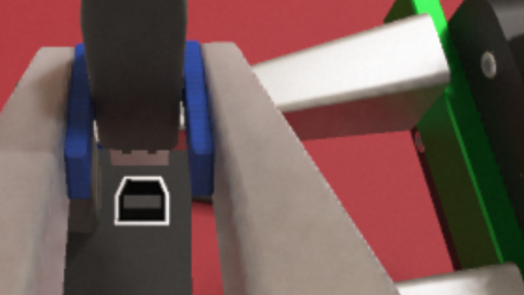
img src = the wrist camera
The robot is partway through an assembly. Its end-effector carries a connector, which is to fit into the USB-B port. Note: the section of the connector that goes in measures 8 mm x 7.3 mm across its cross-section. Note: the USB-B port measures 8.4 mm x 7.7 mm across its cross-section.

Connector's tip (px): (140, 141)
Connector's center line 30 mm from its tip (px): (136, 45)
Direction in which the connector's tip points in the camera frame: [0.01, 0.45, 0.89]
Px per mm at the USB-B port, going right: 5.7
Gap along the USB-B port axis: 28.0 mm
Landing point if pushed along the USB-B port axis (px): (142, 200)
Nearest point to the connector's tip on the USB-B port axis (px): (140, 141)
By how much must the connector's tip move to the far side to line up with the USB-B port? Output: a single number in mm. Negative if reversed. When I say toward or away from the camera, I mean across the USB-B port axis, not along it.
0.1
